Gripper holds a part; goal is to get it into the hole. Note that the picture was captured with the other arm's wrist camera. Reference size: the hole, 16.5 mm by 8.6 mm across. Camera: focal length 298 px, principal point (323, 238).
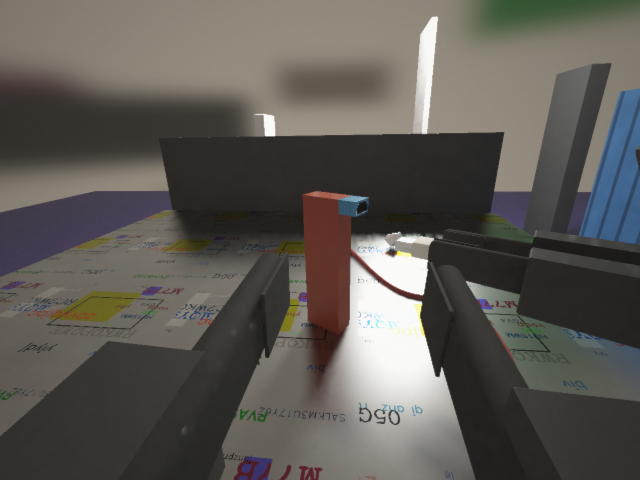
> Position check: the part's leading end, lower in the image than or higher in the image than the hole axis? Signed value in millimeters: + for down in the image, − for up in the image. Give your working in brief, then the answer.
Tip at (398, 243), hole at (362, 207)
Gap along the axis ≈ 26.8 mm
Pushed straight in, it lands at (369, 237)
Its miss has a component of 28.5 px down in the image
Scale that way ≈ 1.2 px/mm
Offset = 28.5 / 1.2 = 23.8 mm
So: 23.8
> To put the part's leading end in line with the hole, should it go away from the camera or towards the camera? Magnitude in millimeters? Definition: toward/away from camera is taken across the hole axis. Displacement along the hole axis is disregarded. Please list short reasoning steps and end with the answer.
Tip at (398, 243), hole at (362, 207)
Gap along the axis ≈ 26.8 mm
Pushed straight in, it lands at (369, 237)
Its miss has a component of 12.6 px away from the camera
Scale that way ≈ 0.55 px/mm
Offset = 12.6 / 0.55 = 22.9 mm
So: 22.9 mm towards
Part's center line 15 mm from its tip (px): (416, 246)
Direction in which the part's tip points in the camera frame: [-0.81, -0.16, 0.56]
